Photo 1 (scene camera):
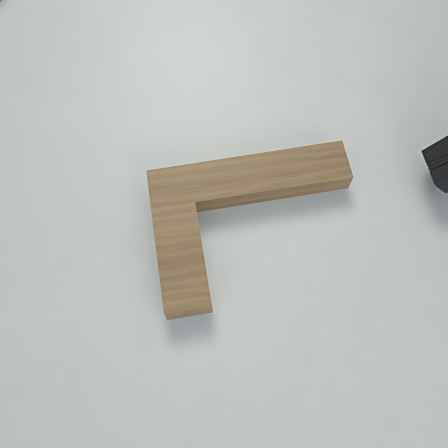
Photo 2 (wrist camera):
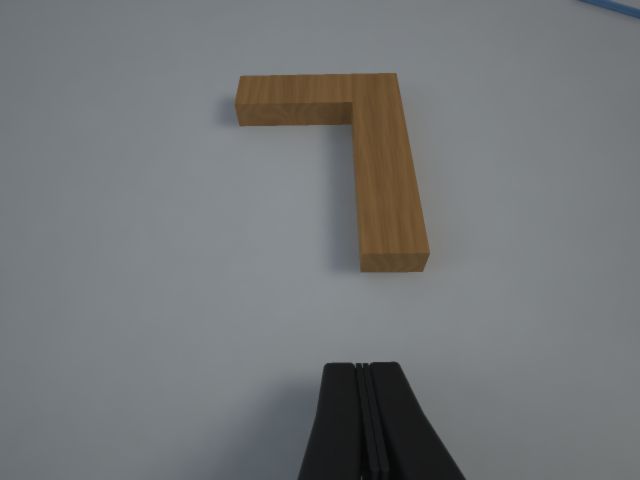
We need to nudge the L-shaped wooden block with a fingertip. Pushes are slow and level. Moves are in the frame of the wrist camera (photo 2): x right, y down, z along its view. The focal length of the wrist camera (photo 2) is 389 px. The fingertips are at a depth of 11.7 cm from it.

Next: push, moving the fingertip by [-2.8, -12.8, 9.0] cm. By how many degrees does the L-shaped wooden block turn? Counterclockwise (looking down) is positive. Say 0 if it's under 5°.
-21

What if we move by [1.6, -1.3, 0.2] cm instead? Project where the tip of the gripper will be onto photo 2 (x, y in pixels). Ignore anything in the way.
[412, 348]

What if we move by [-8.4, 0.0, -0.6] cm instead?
[70, 400]
